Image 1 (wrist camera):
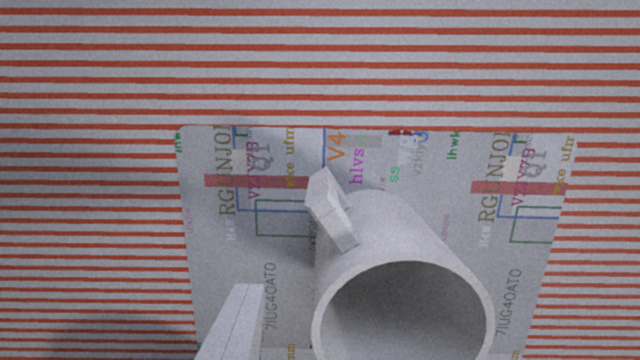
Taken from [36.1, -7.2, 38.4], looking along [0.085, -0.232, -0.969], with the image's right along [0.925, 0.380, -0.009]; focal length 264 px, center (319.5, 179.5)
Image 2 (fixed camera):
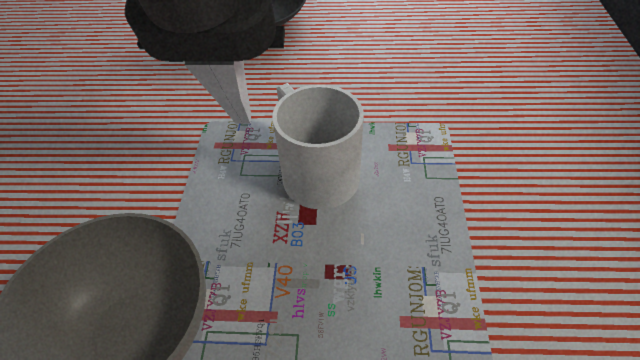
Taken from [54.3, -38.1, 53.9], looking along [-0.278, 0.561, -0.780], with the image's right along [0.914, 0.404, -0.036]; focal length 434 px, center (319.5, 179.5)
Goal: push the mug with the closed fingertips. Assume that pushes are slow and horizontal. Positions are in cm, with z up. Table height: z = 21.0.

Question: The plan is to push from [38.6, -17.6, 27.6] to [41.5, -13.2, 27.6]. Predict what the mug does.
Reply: It slides, and turns clockwise by about 15° (seen from above).
